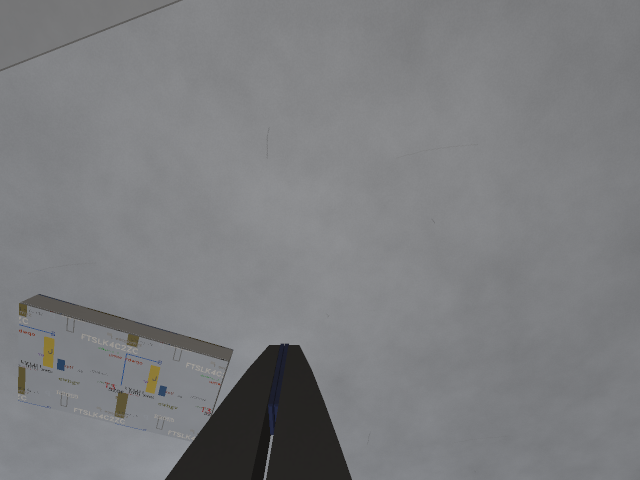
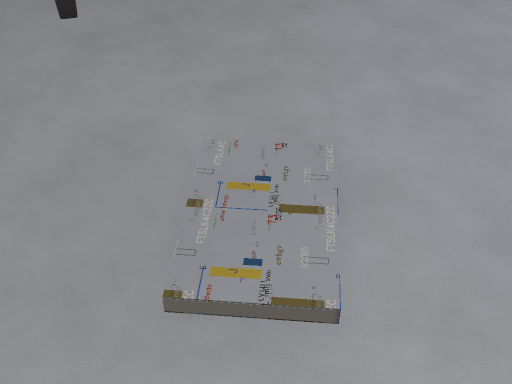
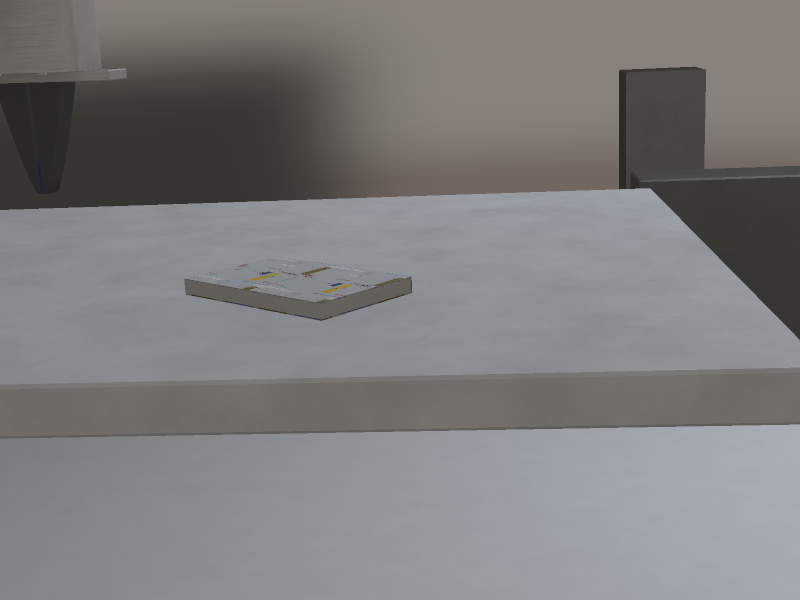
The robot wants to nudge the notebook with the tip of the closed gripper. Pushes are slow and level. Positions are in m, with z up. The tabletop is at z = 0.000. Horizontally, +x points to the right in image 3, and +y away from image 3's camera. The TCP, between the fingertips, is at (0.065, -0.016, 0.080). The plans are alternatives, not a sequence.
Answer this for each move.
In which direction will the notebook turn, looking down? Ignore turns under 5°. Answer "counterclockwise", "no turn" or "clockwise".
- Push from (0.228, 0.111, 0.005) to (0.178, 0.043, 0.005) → counterclockwise
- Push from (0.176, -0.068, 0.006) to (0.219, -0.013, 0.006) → counterclockwise
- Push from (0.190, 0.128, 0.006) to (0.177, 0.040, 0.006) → counterclockwise
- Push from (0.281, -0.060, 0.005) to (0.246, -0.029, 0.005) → no turn
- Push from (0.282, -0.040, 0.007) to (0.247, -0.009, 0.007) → no turn
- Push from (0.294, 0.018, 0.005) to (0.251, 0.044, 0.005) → no turn
